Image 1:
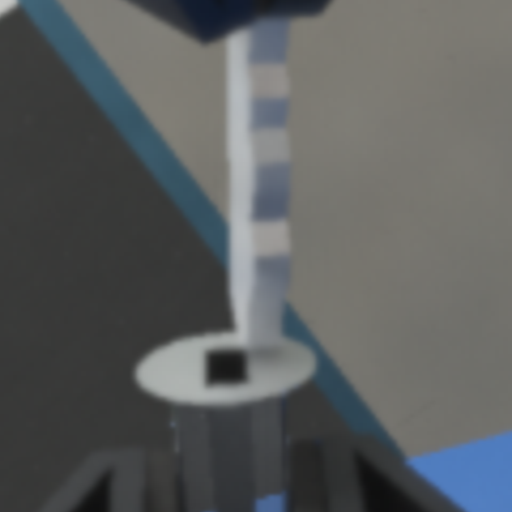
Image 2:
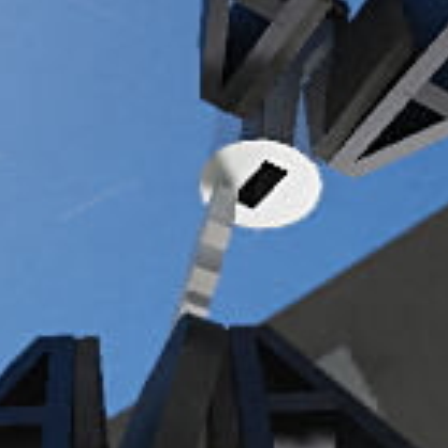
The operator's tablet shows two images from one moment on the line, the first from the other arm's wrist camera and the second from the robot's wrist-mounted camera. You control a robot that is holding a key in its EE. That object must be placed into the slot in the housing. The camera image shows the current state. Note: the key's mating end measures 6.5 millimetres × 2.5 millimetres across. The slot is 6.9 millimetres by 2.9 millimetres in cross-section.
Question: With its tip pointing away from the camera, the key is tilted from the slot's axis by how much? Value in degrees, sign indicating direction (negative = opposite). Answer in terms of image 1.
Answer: -5
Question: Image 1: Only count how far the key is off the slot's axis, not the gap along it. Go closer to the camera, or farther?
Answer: Closer.
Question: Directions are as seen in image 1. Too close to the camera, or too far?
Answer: Too far.
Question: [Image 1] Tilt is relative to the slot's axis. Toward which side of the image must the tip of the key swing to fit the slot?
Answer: Right
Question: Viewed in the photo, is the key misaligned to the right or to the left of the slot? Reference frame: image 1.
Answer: Right
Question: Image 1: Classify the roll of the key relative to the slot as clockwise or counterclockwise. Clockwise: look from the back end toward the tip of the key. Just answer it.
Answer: counterclockwise
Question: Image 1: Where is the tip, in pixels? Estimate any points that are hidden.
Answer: (260, 343)
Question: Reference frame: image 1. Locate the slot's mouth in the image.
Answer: (226, 367)
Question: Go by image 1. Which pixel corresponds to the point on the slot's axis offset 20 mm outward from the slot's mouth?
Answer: (206, 67)
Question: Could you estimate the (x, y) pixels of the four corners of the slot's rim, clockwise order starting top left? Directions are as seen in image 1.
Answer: (204, 350), (245, 347), (249, 385), (205, 388)
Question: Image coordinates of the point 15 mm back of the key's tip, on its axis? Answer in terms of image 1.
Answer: (259, 122)
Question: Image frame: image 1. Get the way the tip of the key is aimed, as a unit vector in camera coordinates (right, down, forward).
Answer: [0.03, 0.89, 0.45]
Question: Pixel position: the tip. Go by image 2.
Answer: (225, 193)
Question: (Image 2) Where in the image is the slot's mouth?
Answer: (259, 185)
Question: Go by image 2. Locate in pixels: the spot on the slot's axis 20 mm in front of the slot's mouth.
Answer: (237, 333)
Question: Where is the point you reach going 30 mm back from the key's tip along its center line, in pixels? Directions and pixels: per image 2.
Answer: (158, 428)
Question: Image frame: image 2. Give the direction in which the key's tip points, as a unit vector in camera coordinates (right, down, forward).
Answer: [0.28, -0.84, 0.47]
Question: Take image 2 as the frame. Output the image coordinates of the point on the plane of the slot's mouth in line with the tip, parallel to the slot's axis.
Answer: (225, 190)
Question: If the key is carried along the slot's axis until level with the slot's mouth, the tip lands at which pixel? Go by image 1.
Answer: (260, 350)
